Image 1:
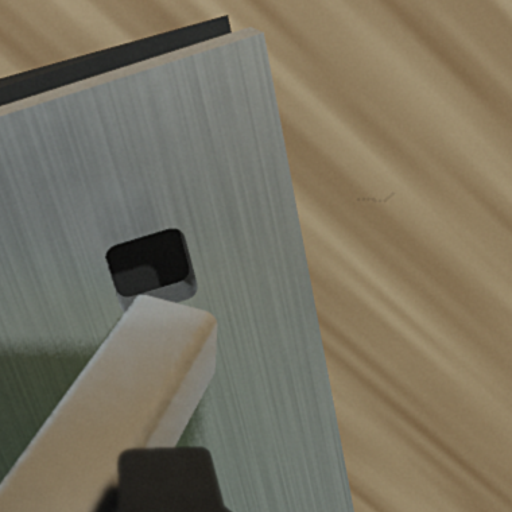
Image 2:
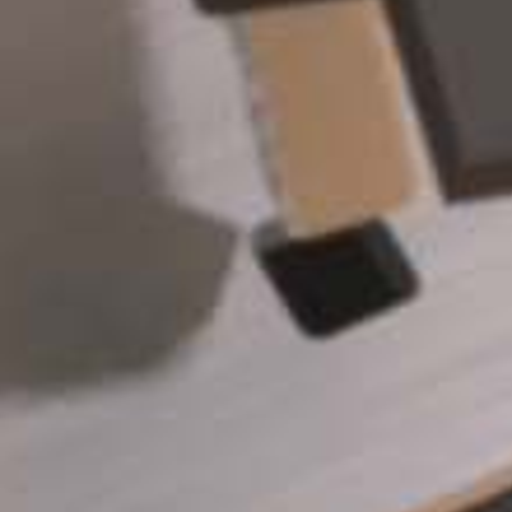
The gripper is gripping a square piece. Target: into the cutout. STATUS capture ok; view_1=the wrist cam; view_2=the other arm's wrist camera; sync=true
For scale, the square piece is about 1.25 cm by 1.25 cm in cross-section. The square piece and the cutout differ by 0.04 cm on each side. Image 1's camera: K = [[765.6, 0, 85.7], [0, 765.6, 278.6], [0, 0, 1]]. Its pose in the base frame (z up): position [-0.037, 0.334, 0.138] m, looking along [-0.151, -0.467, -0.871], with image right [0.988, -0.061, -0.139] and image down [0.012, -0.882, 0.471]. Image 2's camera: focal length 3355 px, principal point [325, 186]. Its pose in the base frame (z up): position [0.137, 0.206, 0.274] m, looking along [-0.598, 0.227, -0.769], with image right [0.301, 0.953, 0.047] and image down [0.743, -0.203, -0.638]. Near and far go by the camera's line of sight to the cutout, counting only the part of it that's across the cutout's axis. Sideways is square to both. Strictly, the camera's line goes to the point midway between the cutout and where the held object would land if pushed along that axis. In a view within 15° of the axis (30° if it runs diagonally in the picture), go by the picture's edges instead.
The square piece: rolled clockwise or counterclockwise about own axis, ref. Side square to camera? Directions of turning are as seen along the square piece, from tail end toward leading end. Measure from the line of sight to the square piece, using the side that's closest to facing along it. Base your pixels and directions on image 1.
counterclockwise
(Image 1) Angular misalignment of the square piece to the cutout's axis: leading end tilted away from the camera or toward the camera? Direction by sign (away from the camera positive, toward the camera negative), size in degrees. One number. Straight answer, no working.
-1.5
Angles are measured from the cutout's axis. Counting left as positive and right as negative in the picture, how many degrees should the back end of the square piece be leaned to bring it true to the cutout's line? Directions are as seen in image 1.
-34.6°
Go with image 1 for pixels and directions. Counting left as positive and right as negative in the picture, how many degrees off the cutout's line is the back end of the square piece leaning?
34.6°
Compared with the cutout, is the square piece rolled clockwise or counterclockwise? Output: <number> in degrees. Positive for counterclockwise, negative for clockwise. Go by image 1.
-15.4
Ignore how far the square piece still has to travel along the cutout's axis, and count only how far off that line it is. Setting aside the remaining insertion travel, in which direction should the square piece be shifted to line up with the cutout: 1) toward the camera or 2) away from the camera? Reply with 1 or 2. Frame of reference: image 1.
1
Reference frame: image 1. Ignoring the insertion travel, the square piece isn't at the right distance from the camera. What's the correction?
Bring it closer to the camera.
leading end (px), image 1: [174, 336]
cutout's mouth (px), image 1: [152, 272]
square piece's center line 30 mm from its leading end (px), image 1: [76, 492]
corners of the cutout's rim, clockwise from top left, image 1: [101, 248], [181, 224], [200, 295], [123, 318]
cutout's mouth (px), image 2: [334, 262]
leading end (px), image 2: [341, 187]
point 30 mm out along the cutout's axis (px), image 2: [390, 104]
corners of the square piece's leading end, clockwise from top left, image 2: [259, 172], [390, 133], [425, 201], [289, 243]
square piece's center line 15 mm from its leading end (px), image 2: [307, 45]
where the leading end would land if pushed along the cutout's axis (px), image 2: [311, 273]
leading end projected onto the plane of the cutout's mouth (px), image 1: [156, 286]
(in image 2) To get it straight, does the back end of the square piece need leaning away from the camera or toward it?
Toward the camera
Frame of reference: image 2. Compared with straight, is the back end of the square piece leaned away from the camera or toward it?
Away from the camera
